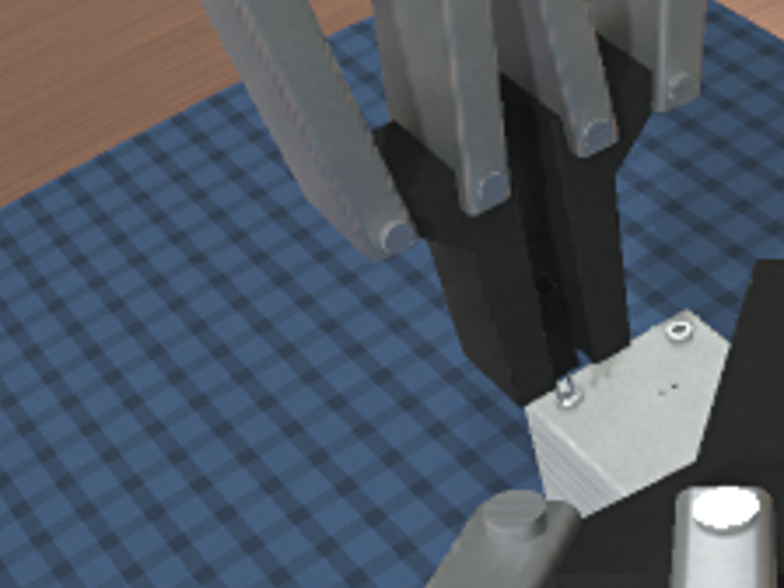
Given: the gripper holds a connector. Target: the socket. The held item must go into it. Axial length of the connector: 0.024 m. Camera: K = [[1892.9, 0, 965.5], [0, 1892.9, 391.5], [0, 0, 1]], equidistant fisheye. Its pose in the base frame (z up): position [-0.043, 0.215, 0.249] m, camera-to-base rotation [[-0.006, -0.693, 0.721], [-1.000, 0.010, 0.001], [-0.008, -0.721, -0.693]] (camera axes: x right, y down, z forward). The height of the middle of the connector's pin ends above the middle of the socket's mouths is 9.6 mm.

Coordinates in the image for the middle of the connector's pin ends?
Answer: (568, 398)

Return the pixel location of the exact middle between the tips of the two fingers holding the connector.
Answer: (546, 348)

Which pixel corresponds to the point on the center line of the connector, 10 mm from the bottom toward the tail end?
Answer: (554, 355)

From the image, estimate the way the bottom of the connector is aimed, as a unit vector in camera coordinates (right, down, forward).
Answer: [0.06, 0.66, 0.75]

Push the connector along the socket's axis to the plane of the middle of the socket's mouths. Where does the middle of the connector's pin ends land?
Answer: (577, 440)

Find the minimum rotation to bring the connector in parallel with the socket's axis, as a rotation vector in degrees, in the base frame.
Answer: [3, 5, 0]

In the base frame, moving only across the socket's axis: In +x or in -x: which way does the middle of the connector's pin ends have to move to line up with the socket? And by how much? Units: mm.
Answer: 12.0 mm +x

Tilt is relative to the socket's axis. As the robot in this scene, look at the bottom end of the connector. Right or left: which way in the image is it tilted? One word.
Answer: right

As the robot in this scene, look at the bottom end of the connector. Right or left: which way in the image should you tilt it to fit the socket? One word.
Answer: left

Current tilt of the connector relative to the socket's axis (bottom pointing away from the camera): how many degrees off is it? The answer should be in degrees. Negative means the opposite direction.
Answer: +4

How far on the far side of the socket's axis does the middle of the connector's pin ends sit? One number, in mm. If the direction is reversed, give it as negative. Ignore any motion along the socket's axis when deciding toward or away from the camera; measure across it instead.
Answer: -8.2

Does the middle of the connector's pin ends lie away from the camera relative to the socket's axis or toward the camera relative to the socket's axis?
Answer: toward

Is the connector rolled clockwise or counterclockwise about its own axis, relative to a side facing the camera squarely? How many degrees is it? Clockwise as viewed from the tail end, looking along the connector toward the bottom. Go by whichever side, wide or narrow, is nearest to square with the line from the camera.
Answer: Can't tell exactly from this view: probably between 26° clockwise and 30° counterclockwise. I'd look again from closer, or from another side.

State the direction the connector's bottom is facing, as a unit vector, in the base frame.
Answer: [0.08, -0.05, -1.00]

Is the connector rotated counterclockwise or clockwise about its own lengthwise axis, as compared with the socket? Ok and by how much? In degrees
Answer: Can't tell exactly from this view: somewhere between 23° clockwise and 33° counterclockwise. I'd look again from closer, or from another side.

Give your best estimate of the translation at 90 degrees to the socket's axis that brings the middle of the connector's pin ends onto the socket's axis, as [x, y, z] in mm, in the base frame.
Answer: [12.0, -13.8, 0.0]
